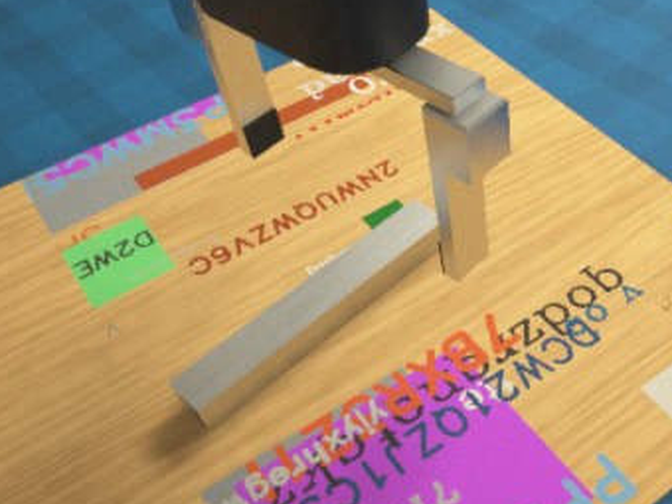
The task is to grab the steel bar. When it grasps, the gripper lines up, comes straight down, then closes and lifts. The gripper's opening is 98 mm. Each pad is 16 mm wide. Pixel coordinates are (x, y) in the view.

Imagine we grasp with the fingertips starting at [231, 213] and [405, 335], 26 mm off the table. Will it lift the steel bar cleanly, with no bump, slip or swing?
No.
